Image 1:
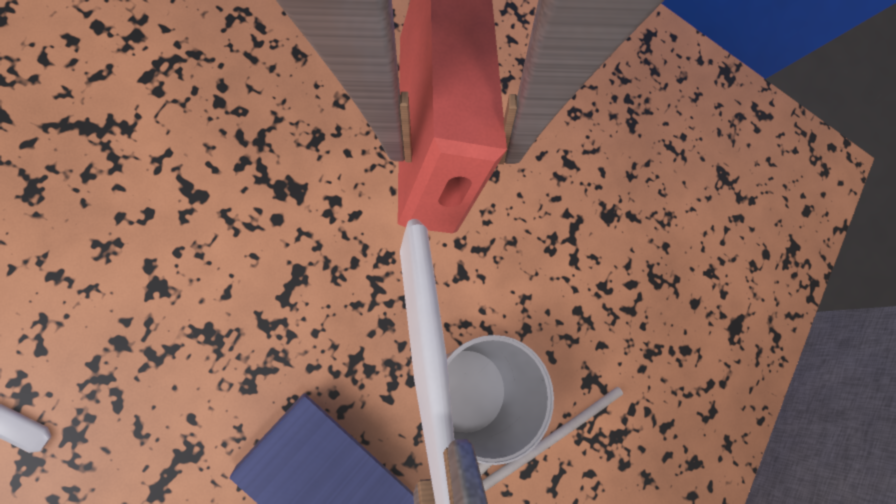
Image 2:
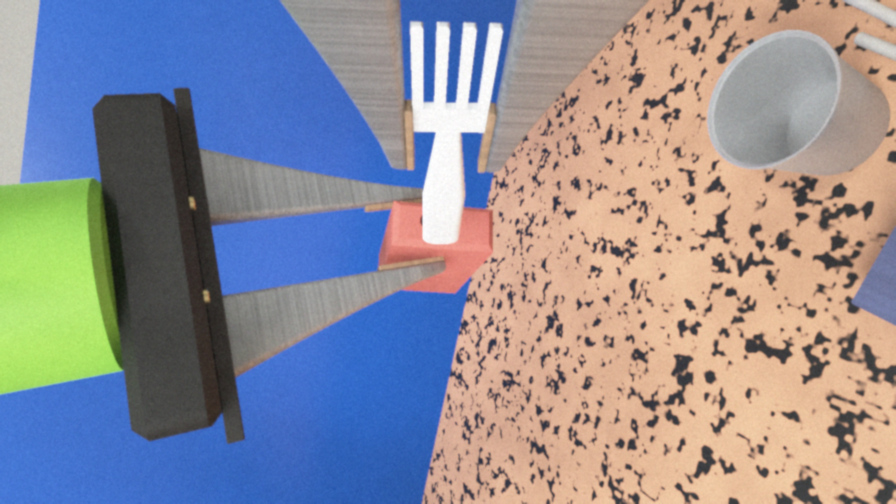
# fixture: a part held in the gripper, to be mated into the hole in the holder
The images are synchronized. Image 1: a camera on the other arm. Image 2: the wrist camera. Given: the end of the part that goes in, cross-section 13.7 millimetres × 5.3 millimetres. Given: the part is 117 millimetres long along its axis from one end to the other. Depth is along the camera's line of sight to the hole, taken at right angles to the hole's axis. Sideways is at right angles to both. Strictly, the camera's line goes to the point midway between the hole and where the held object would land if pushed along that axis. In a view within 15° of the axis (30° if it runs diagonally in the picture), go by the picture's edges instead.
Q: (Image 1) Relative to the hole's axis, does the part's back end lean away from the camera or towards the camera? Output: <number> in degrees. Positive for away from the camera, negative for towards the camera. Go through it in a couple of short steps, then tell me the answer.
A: If it were straight, the part would be seen about 59° from end-on
It's seen about 52° from end-on
Its back end leans 59 - 52 = 7° towards the camera, so its leading end points away from the camera
Answer: -7
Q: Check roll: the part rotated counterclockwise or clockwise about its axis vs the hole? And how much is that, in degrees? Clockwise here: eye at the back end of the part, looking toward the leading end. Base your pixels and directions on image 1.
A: 1° counterclockwise
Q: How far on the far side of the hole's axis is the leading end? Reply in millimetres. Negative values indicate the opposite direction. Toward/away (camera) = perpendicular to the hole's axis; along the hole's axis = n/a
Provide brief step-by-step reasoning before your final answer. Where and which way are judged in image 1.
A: Image 1: leading end at (411, 229), hole at (454, 192)
Image 2: leading end at (440, 240), hole at (438, 221)
Let g be the gap along the axis, d the offset away from image 1's camera, and s the offset to the right in image 1
s ≈ -11.7 mm
In image 1 it looks 8.9 mm out along the axis: 0.83 g + 0.56 d + 0.02 s = 8.9
In image 2 it looks 4.1 mm across the axis (right is positive): 0.76 d - 0.65 s = 4.1
Solving: g = 14.1 mm, d = -4.6 mm
Answer: -4.6
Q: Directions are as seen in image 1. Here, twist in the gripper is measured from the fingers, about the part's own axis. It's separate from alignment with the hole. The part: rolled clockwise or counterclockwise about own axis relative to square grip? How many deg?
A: 2° counterclockwise
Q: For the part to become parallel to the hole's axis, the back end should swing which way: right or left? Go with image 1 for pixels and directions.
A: left
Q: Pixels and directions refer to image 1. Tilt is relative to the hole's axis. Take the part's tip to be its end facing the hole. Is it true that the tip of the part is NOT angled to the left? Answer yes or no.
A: no
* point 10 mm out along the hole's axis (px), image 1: (455, 223)
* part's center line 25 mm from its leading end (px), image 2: (442, 213)
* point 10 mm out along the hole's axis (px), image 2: (442, 213)
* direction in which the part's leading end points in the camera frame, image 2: [-0.04, 0.35, 0.94]
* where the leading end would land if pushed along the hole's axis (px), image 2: (434, 250)
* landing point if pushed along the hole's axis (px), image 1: (411, 183)
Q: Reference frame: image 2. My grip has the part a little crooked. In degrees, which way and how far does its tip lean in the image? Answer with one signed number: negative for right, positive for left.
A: -9°
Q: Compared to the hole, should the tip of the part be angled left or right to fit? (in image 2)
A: Left.
